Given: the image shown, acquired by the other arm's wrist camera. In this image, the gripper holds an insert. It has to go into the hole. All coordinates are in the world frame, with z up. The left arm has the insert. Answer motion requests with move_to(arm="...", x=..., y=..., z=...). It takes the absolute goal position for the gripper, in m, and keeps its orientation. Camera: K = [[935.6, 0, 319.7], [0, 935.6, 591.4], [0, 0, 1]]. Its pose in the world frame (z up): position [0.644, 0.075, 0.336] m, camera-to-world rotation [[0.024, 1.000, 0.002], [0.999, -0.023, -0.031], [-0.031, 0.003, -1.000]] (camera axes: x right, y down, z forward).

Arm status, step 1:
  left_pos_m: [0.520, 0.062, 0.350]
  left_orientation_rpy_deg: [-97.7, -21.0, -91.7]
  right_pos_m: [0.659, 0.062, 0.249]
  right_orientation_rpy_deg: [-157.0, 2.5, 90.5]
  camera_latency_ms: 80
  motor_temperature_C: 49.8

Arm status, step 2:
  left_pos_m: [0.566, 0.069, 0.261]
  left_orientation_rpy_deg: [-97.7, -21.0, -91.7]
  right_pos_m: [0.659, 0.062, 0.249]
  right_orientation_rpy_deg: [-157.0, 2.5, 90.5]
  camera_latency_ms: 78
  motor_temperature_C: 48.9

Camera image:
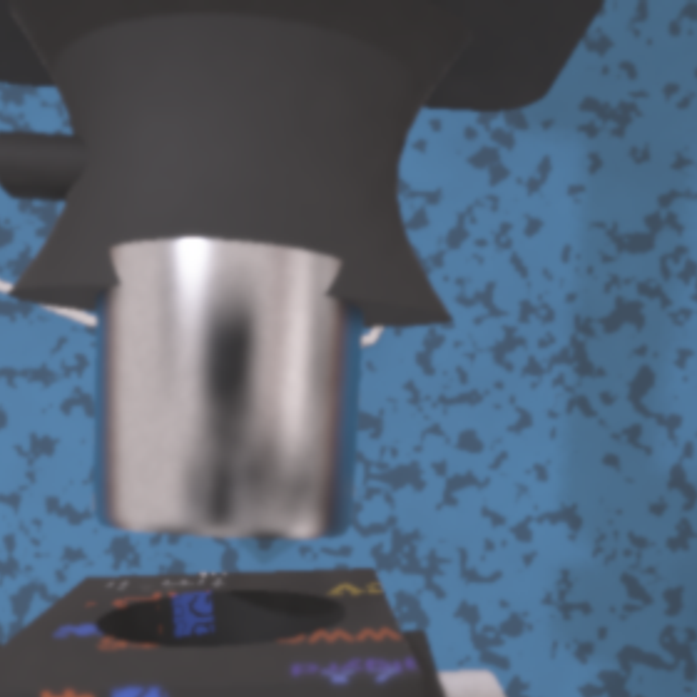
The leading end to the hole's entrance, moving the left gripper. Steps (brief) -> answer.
Now at [0.566, 0.069, 0.261]
Move by [0.008, -0.001, -0.003]
x: 0.566 + 0.008 = 0.574
y: 0.069 - 0.001 = 0.068
z: 0.261 - 0.003 = 0.258
Final answer: move_to(arm="left", x=0.574, y=0.068, z=0.258)

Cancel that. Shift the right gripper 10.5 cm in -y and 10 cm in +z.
move_to(arm="right", x=0.659, y=-0.043, z=0.349)

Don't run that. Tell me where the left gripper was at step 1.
[0.520, 0.062, 0.350]
